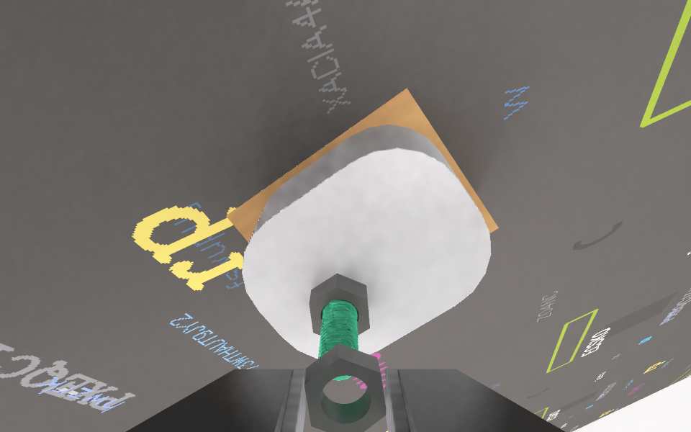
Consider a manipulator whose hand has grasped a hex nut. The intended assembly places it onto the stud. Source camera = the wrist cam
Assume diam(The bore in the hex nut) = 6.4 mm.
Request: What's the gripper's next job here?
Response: Swing the hex nut's tail end 2° left and 13° to the far side, pivoting on its leading end. Shift the hex nut 0.9 mm left and 0.7 mm to the far side. Then push it straight on.
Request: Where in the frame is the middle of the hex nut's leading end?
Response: x=344, y=381
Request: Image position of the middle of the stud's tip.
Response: x=338, y=364
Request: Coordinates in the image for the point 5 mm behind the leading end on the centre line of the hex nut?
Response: x=345, y=399
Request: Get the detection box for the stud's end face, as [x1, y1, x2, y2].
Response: [318, 347, 358, 381]
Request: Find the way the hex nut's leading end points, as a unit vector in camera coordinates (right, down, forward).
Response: [-0.04, -0.13, 0.99]
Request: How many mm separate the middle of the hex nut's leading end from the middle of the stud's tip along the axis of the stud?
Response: 4.6 mm
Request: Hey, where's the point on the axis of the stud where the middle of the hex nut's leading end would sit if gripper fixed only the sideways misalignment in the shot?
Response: x=337, y=385
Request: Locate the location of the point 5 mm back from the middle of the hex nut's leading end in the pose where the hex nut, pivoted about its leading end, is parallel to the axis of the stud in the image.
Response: x=344, y=407
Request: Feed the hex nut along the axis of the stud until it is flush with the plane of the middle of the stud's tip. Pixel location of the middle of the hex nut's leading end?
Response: x=344, y=360
